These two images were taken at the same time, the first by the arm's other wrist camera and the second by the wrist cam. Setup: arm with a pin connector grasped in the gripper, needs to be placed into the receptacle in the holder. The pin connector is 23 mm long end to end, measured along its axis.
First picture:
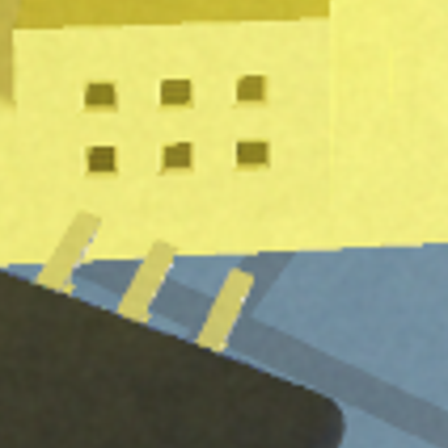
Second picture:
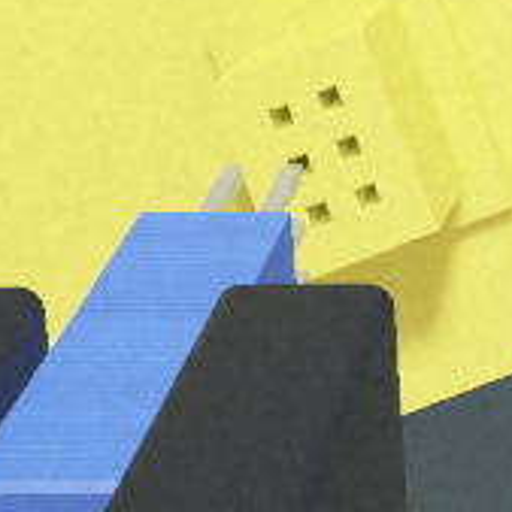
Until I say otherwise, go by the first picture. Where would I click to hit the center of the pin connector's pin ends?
(149, 286)

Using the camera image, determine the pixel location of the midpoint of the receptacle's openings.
(174, 126)

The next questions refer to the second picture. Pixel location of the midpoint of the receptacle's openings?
(323, 158)

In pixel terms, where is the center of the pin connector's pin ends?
(267, 225)

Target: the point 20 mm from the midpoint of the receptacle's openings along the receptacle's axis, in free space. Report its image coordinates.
(186, 321)

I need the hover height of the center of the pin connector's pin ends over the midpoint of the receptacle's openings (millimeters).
9 mm

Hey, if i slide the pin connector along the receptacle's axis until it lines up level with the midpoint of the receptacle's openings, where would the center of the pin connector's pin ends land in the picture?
(324, 158)

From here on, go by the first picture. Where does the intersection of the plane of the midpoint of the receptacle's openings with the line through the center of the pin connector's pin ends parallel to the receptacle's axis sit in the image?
(174, 126)

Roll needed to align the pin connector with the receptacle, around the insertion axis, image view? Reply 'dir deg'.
ccw 20

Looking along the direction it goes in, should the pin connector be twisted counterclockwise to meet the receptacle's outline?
Yes.

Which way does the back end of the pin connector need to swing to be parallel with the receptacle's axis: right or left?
Right

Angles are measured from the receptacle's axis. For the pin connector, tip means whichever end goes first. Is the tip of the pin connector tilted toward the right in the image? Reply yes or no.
yes
